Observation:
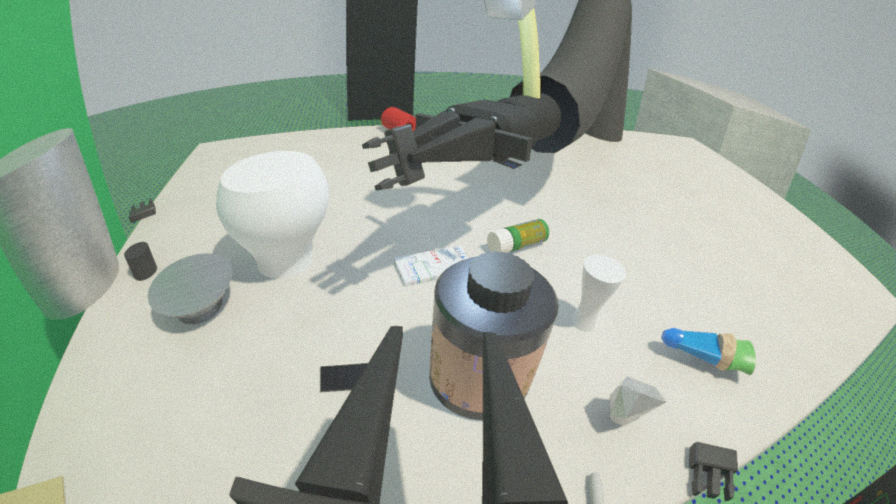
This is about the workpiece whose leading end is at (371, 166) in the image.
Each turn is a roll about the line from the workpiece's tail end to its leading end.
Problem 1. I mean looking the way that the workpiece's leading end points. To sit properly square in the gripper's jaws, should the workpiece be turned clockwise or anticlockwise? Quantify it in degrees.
21° anticlockwise
